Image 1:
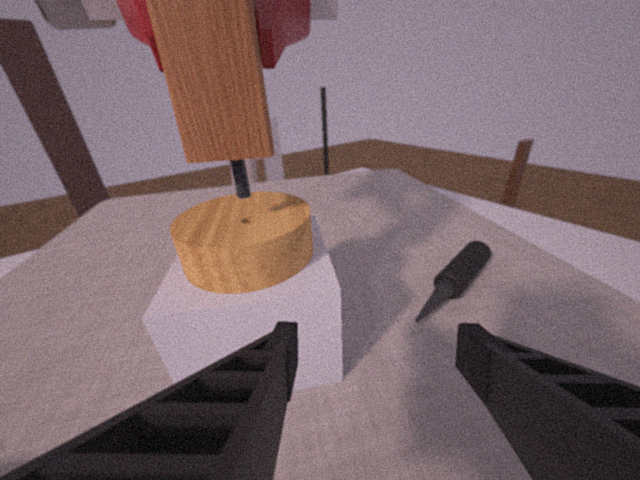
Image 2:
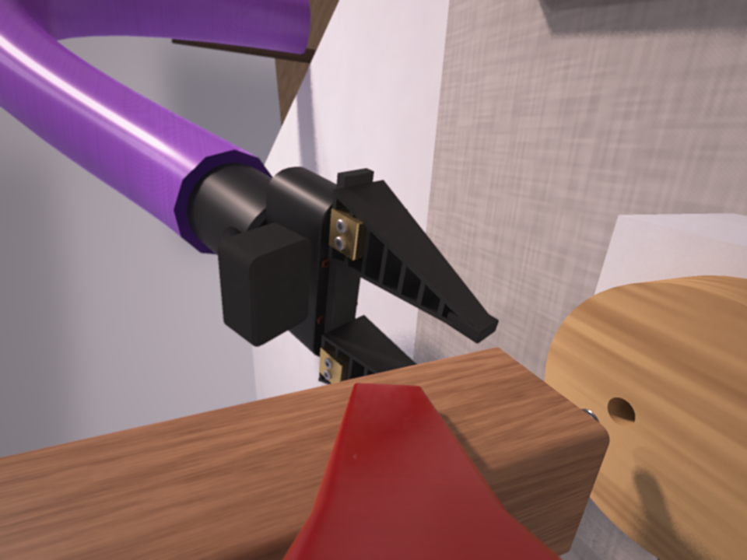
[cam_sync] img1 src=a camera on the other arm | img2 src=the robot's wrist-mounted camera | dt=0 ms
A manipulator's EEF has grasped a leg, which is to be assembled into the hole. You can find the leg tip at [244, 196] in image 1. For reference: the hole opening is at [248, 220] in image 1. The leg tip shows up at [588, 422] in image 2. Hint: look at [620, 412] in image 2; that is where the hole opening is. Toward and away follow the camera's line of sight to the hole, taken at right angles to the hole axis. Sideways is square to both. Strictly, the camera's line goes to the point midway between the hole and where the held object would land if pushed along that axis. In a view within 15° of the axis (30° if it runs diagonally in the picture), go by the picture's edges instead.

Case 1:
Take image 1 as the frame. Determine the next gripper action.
It's lined up and straight, so slide it straight in.
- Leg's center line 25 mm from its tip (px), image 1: [231, 131]
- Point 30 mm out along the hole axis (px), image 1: [234, 147]
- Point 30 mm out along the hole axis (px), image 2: [521, 443]
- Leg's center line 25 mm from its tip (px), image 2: [498, 450]
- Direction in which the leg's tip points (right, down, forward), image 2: [0.91, -0.08, 0.41]
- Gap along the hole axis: 10.6 mm
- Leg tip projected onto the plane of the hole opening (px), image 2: [620, 412]
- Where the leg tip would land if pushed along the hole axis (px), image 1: [248, 220]
